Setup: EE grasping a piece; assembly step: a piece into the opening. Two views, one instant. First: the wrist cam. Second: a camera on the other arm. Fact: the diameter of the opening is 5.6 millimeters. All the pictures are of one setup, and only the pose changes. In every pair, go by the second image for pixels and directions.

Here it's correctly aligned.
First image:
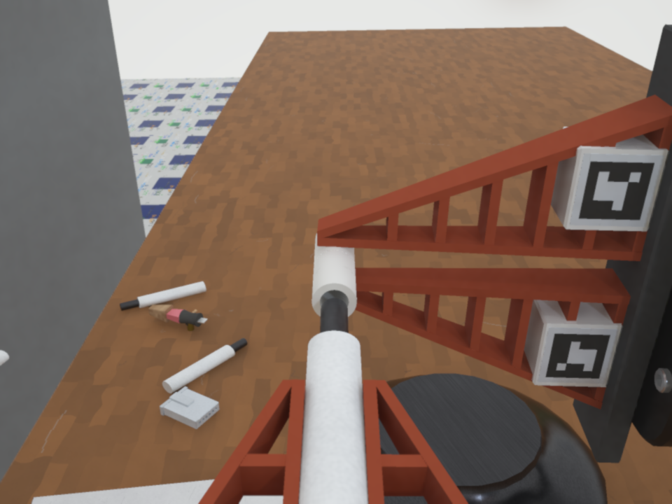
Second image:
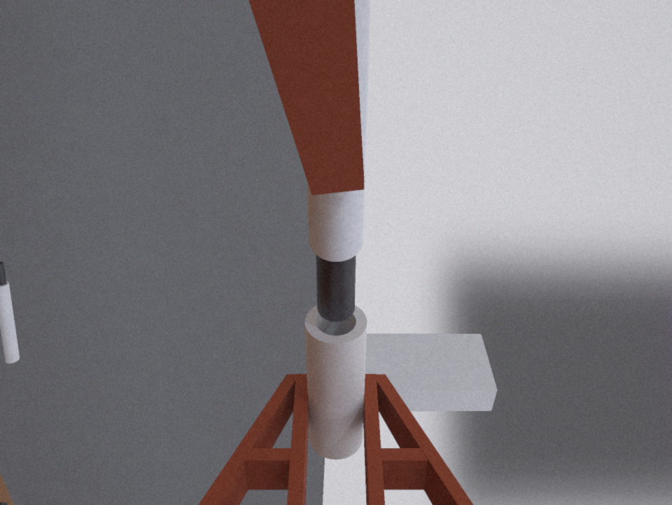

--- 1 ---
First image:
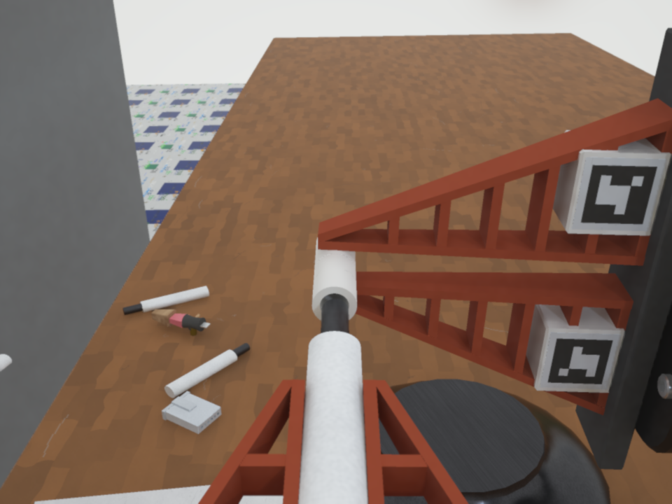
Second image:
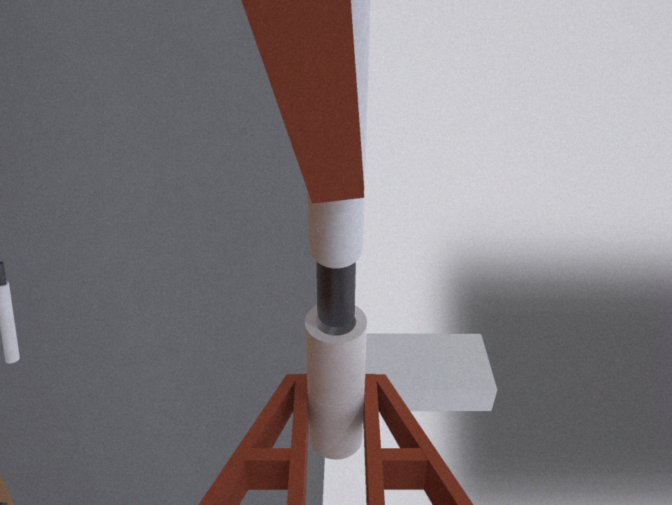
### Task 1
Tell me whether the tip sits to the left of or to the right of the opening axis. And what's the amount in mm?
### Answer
0.0 mm
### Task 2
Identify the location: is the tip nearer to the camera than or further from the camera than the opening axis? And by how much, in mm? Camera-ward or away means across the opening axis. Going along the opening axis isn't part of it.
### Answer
0.1 mm nearer
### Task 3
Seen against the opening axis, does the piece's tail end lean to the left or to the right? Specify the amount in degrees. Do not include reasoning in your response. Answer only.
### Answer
0.0°
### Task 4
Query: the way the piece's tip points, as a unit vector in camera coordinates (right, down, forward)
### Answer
[0.00, 0.79, 0.62]
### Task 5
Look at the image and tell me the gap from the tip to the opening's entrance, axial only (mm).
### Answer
1.4
